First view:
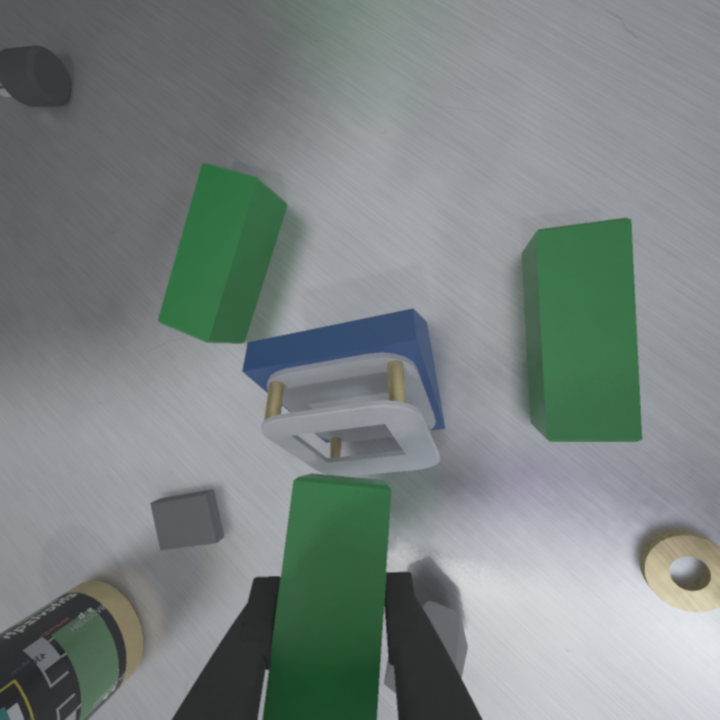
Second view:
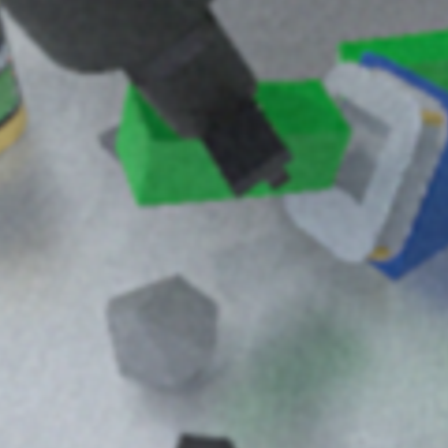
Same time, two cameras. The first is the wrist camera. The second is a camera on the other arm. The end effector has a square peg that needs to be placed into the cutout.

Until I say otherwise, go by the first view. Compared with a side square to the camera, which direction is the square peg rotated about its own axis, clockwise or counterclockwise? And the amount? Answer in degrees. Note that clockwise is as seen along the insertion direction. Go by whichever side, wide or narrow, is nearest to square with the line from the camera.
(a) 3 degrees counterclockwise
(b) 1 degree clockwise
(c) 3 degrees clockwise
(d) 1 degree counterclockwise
a
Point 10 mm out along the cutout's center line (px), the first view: x=352, y=475
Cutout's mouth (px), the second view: x=348, y=148
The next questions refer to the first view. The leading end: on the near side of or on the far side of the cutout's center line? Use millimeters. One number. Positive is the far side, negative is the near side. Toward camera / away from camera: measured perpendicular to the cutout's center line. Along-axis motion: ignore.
-3
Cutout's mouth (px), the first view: x=352, y=445
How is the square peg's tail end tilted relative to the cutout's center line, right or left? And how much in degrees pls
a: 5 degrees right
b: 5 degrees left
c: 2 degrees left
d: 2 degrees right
b
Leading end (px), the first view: x=345, y=478
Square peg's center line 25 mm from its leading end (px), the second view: x=263, y=138
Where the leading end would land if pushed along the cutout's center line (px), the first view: x=346, y=442
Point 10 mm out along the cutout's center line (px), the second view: x=329, y=145
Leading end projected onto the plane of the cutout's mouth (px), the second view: x=350, y=137
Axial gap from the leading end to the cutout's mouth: 12 mm
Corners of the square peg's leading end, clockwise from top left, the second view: x=323, y=83, x=353, y=131, x=332, y=185, x=303, y=137
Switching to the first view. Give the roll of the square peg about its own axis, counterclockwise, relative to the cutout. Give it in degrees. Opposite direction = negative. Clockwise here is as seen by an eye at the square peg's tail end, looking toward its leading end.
-17
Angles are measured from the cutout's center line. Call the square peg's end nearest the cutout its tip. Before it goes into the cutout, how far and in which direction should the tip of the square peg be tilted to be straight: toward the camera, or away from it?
17° away from the camera
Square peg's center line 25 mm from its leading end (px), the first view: x=337, y=565
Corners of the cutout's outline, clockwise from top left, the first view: x=290, y=435, x=385, y=423, x=406, y=454, x=327, y=462
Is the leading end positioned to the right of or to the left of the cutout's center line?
Left
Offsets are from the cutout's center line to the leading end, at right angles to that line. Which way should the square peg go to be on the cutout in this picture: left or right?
right
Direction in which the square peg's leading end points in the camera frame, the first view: [0.09, -0.96, 0.26]
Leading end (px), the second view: x=327, y=134
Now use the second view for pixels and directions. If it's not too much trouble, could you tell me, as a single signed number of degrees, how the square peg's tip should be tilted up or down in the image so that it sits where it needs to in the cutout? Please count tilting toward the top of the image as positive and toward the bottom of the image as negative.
-10°
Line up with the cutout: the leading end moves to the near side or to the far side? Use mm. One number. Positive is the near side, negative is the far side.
0
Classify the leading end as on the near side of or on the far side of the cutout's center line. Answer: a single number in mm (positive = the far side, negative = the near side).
0
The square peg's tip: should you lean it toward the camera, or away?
away
